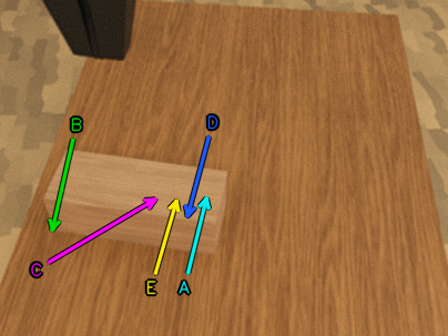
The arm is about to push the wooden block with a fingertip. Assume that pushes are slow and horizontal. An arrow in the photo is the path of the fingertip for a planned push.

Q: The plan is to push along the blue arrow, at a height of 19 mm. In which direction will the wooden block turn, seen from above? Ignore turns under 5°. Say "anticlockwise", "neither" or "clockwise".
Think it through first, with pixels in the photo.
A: The push goes from (208, 137) to (187, 215).
In the photo, it goes mostly down.
The center of mass is at (139, 201).
The push's line passes right of the center of mass.
Pushing down, right of the center of mass, turns it clockwise.
Answer: clockwise
